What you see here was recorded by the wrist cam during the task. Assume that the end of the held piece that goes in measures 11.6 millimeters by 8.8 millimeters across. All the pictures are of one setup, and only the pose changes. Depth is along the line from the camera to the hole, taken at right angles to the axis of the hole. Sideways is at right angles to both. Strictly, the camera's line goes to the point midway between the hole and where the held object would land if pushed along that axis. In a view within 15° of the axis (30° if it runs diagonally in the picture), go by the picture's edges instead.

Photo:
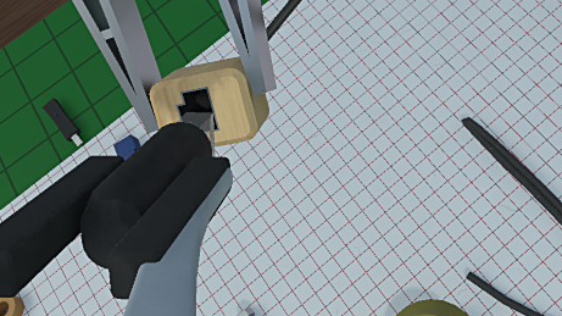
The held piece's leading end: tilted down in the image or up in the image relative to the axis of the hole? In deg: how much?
0°
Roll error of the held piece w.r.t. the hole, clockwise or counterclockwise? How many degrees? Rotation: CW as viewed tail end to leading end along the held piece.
Clockwise, 13°
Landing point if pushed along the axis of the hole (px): [222, 111]

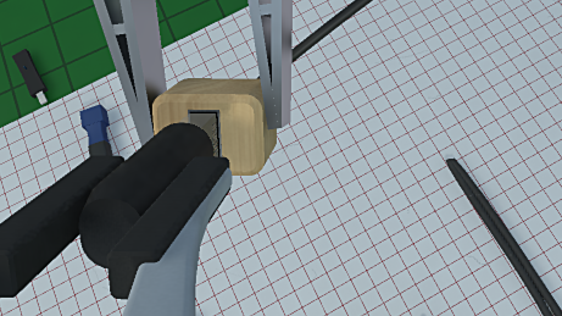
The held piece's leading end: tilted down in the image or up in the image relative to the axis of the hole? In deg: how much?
0°
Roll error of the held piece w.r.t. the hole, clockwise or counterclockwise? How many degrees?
0°
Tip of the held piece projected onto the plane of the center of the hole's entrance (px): [205, 134]

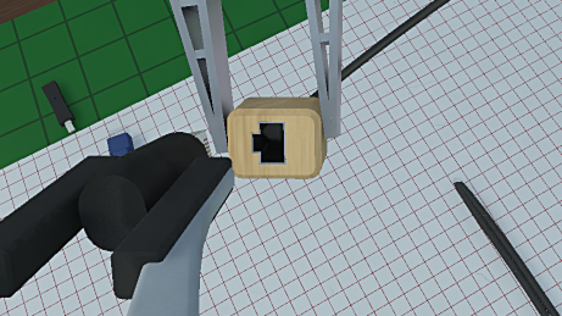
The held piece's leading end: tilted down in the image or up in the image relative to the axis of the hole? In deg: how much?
Down, 6°
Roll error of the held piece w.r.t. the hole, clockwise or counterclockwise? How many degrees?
Counterclockwise, 13°
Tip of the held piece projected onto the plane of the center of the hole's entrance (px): [227, 125]

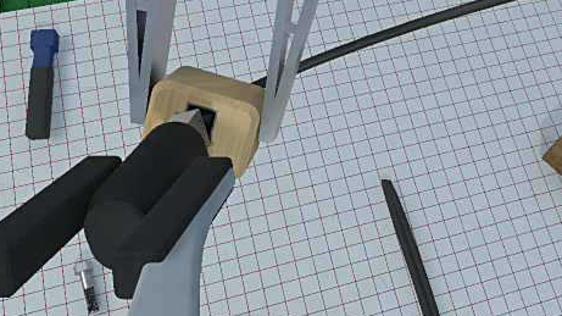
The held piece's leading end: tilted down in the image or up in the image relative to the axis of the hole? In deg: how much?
Up, 1°
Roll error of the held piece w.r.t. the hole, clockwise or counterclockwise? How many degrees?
Counterclockwise, 31°
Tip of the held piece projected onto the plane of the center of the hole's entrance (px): [196, 129]

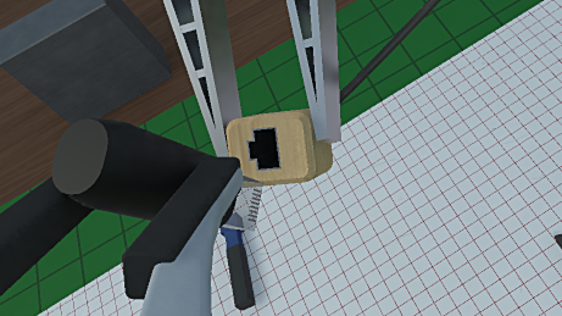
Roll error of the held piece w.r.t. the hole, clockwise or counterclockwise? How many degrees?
Clockwise, 9°
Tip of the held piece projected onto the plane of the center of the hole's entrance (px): [304, 177]

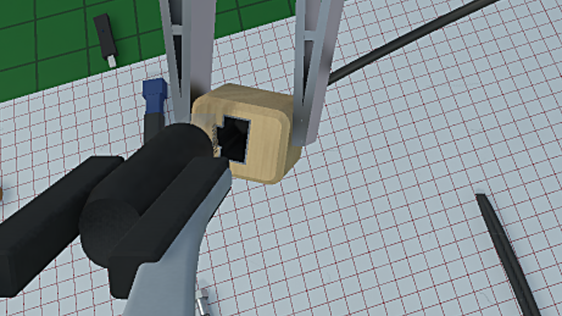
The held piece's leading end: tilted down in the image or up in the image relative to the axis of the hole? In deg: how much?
Up, 2°
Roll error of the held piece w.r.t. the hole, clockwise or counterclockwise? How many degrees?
Counterclockwise, 9°
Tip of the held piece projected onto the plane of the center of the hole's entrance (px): [226, 121]

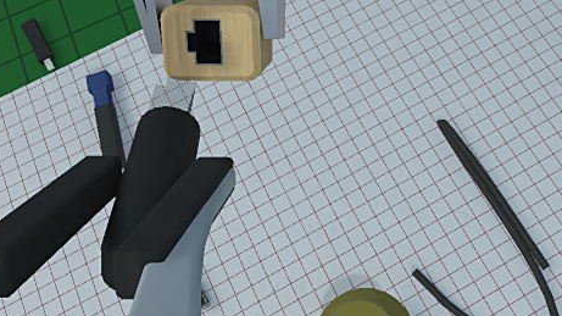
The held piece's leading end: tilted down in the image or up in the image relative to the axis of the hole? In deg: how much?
Up, 19°
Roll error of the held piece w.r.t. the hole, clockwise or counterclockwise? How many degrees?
Clockwise, 22°
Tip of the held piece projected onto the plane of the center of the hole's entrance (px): [207, 73]
